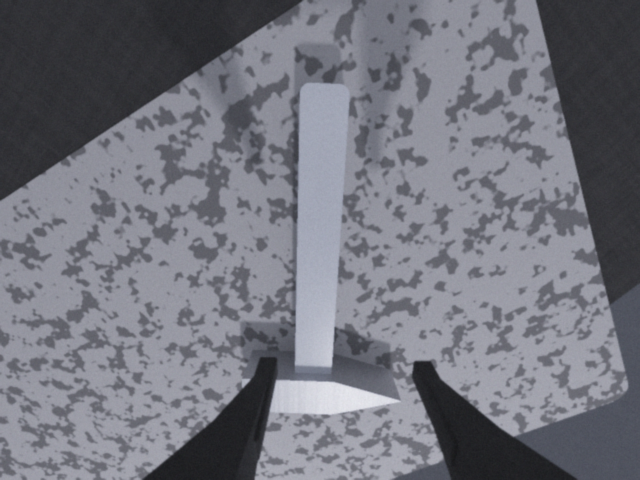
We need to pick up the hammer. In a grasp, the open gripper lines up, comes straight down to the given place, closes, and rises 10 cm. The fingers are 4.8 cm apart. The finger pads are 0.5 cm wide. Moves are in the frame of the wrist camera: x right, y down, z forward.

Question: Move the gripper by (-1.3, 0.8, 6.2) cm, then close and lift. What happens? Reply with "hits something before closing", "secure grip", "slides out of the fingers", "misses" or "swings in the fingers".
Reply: secure grip
